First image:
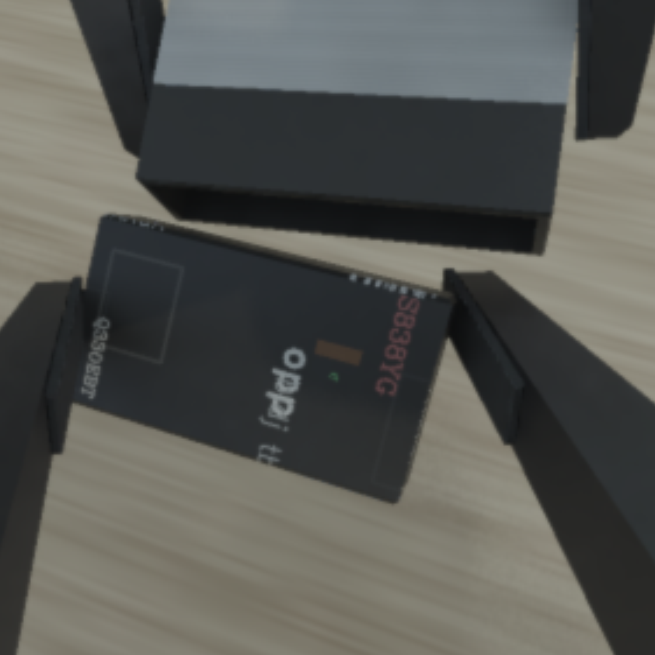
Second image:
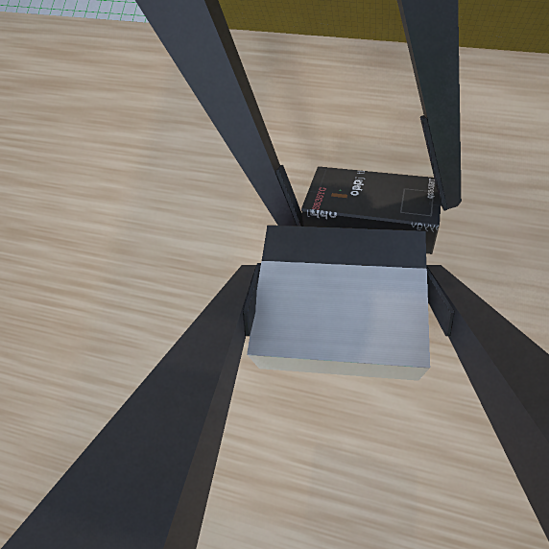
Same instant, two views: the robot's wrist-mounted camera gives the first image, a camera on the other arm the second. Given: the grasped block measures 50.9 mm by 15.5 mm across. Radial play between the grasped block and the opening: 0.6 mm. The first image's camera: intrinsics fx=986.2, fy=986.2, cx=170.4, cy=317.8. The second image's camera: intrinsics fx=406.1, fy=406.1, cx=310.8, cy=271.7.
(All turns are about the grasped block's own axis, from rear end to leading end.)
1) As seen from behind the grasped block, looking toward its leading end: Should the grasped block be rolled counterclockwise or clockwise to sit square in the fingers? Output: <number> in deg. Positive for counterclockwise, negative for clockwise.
-18
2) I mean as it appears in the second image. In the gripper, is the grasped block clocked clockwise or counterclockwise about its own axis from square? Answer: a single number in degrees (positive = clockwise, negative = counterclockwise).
18
